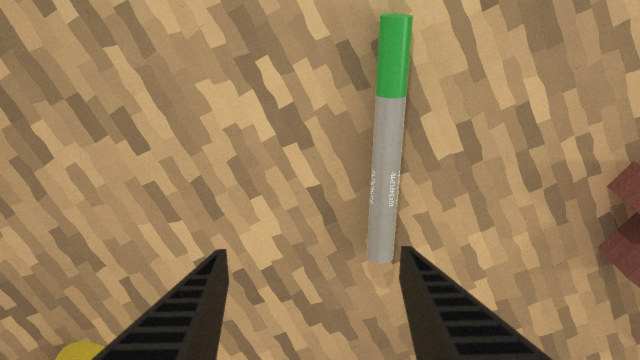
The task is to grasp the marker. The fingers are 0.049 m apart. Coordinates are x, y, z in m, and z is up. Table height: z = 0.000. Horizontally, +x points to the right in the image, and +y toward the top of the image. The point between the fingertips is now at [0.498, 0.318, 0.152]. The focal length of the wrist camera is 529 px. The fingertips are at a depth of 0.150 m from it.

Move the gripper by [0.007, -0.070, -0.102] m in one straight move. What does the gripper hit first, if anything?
Nothing

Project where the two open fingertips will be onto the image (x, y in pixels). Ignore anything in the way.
[278, 271] and [373, 269]

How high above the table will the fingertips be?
0.050 m
